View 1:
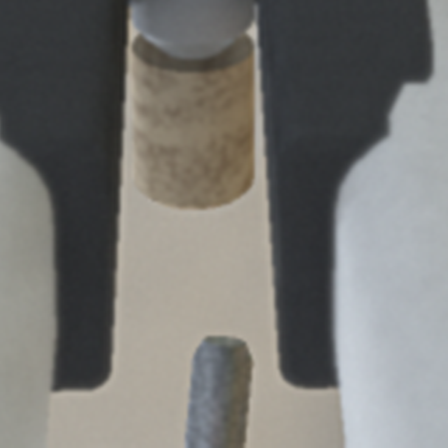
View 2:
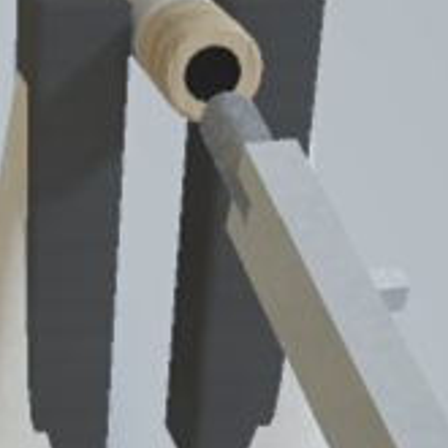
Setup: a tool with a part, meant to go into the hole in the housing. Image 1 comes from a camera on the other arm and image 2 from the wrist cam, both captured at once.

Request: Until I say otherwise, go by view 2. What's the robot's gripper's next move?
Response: Tilt the part's rear end 6° left and 19° up in the image, pivoting on its leading end. Move the part 2 mm right. Then push it straight in.
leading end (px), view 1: (224, 341)
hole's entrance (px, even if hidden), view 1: (194, 183)
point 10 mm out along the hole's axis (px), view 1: (195, 326)
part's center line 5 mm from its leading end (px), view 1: (217, 420)
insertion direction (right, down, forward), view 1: [0.00, -0.95, -0.32]
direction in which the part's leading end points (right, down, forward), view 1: [0.09, -1.00, 0.02]
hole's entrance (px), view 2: (212, 74)
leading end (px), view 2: (223, 109)
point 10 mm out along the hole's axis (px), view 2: (245, 110)
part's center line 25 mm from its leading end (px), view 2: (348, 361)
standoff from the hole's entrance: 11 mm
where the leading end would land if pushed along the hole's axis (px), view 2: (187, 69)
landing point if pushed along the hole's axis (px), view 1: (224, 180)

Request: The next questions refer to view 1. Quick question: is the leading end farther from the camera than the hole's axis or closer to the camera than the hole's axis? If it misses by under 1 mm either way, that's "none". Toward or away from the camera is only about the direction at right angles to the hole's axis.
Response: none
